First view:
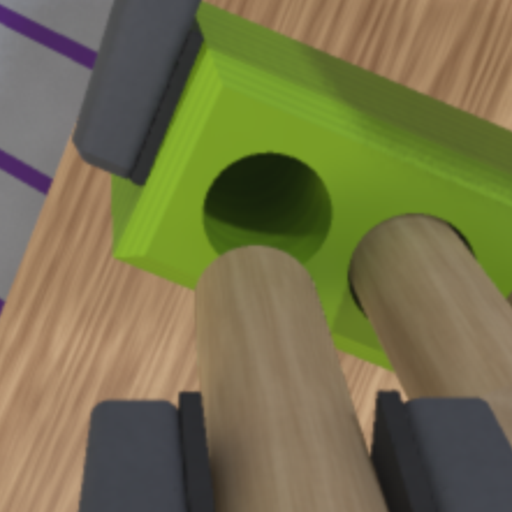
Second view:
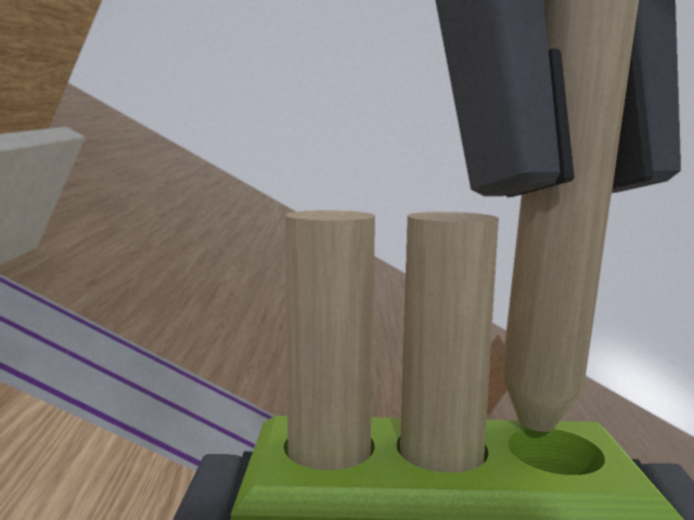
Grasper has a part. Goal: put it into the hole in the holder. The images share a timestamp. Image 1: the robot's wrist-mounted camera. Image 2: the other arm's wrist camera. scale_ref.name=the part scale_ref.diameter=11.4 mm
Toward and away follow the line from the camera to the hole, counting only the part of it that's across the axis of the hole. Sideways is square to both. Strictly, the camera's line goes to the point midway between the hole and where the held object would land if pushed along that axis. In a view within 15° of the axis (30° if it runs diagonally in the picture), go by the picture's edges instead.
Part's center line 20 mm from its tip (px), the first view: [269, 373]
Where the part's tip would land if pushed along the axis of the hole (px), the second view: [535, 428]
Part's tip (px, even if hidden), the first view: [249, 275]
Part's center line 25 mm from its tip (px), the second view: [557, 256]
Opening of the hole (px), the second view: [555, 449]
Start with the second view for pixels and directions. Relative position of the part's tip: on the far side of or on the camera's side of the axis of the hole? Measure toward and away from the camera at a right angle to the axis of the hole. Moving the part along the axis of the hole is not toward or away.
Far side
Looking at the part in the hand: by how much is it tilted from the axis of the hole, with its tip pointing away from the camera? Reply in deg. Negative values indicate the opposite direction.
-1
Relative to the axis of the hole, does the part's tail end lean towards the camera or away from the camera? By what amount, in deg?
1 degree away
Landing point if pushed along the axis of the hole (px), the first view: [248, 271]
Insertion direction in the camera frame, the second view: [-0.01, 0.98, 0.19]
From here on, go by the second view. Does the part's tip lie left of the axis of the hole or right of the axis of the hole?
Left
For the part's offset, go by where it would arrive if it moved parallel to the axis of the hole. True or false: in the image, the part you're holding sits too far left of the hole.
True
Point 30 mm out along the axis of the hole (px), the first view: [323, 364]
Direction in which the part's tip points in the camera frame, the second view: [-0.05, 0.98, 0.19]
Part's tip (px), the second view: [536, 423]
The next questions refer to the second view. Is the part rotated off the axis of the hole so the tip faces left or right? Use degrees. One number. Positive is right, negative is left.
-2
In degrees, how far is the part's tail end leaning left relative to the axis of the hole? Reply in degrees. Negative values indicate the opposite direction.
-2
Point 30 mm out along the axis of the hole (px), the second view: [573, 232]
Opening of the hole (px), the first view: [267, 214]
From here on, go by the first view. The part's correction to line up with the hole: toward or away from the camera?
Toward
